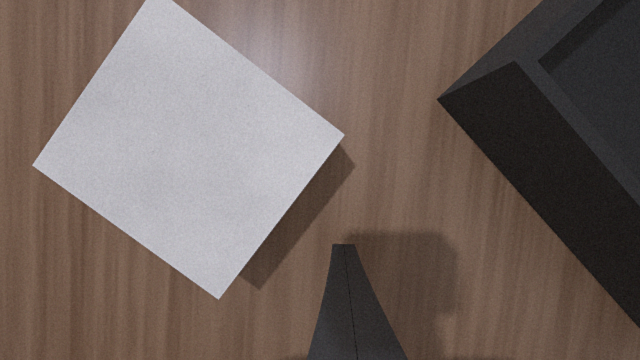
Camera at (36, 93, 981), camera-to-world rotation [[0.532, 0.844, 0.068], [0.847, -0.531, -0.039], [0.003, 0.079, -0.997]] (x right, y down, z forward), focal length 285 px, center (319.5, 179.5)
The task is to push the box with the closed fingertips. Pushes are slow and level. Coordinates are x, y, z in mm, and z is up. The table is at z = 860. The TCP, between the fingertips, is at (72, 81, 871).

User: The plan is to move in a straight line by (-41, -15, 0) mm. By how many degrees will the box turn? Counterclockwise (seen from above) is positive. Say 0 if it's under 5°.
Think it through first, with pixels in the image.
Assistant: The push goes from (342, 250) to (254, 182).
In the image, it goes mostly left.
The center of mass is at (208, 151). Projected to the push's height, it's at (213, 151).
The push's line passes through the center of mass.
Pushing left, through the center of mass, slides it with almost no turn.
Answer: 0

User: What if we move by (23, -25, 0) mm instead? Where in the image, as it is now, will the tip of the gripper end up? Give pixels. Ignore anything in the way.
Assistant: (320, 331)

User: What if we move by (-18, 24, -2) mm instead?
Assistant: (369, 179)

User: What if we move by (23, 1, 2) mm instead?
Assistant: (376, 298)
